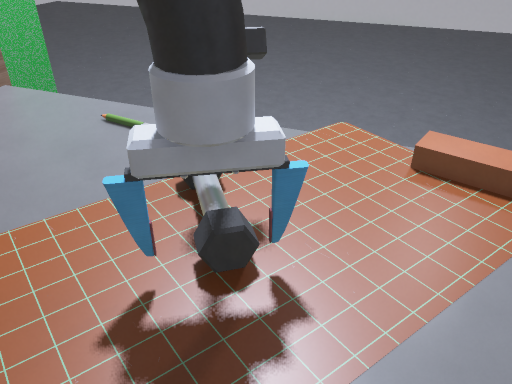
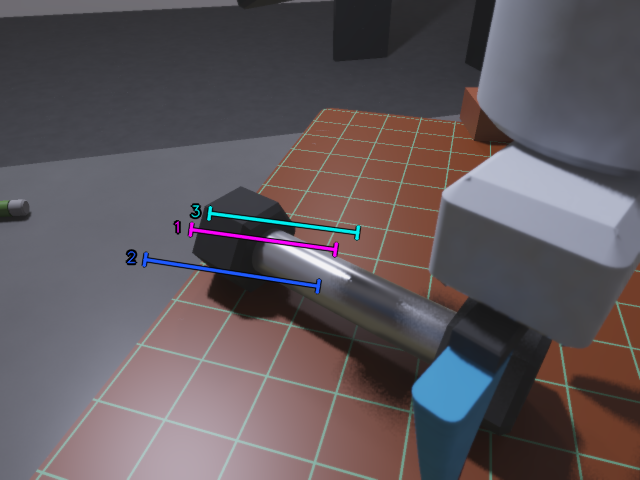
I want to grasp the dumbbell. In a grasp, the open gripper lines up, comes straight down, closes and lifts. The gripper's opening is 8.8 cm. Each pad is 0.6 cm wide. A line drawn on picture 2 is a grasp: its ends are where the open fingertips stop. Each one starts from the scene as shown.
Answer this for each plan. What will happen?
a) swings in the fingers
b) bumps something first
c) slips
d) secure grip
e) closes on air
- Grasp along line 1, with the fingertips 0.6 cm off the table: c
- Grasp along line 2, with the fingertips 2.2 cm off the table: b
